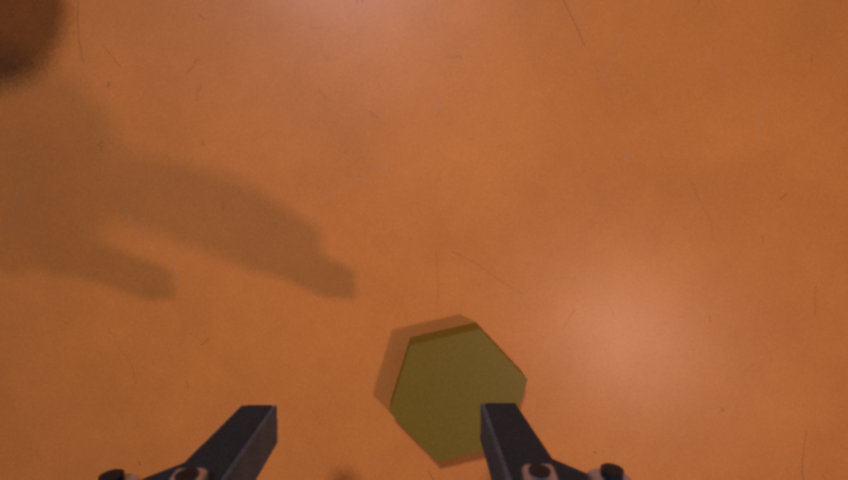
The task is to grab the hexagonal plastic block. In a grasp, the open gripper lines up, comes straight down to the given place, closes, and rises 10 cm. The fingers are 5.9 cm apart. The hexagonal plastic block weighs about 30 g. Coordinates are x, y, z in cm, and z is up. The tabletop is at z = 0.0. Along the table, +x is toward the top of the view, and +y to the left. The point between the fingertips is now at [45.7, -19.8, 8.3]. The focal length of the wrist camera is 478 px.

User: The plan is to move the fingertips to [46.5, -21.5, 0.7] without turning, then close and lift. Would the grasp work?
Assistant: No

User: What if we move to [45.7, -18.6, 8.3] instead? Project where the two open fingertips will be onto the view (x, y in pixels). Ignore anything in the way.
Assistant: [238, 423] and [442, 421]

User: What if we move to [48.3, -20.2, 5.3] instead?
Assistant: [313, 311] and [481, 311]

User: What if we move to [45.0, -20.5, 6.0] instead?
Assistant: [320, 413] and [493, 412]

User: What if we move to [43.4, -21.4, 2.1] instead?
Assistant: [360, 410] and [498, 409]

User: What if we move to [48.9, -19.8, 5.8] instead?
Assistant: [297, 298] and [470, 298]

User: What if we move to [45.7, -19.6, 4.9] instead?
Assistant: [299, 380] and [461, 379]
